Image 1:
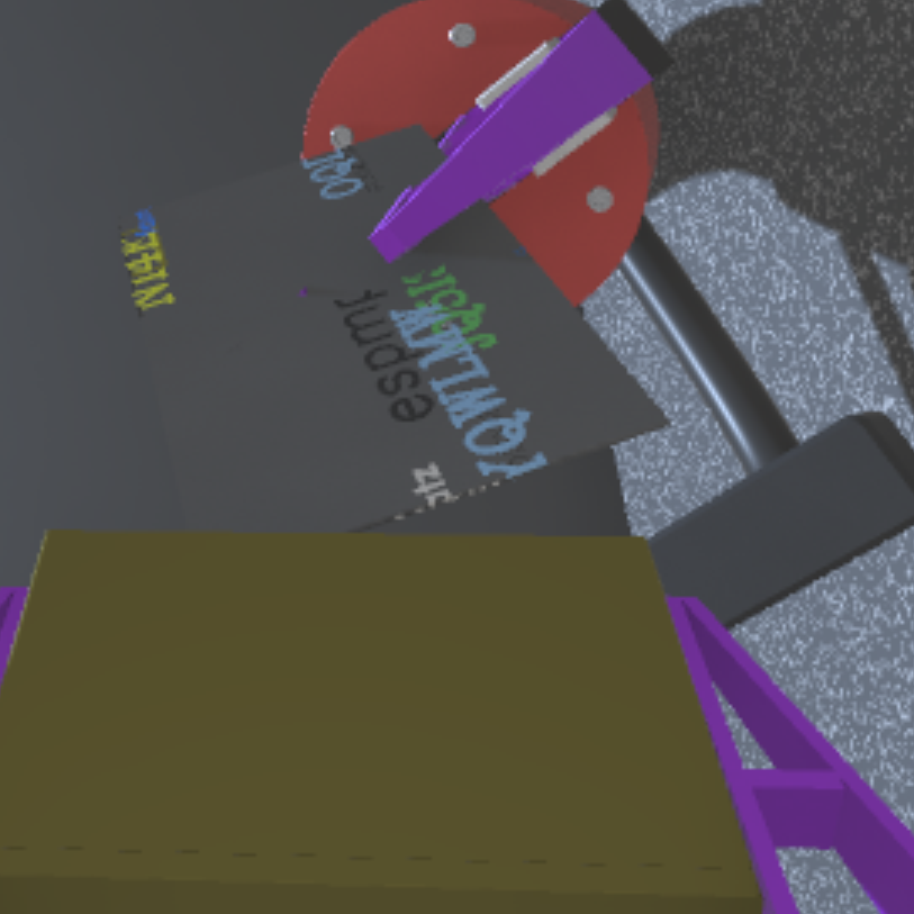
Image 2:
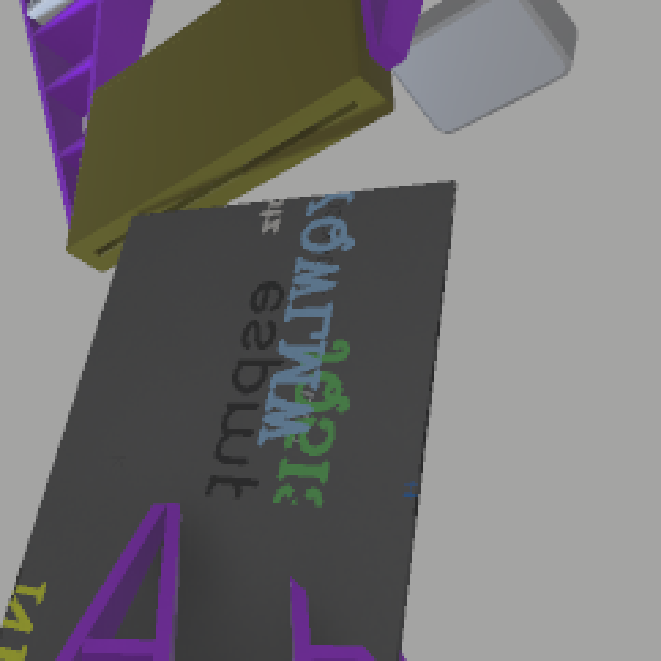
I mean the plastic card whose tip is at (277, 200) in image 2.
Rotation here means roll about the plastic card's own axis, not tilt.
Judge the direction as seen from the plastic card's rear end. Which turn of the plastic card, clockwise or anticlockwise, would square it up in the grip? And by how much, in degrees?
Clockwise, 32.2°

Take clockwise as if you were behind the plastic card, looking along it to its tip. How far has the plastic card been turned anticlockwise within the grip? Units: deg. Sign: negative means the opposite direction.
32.2

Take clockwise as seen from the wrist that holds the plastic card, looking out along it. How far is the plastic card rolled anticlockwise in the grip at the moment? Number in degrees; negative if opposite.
32.2
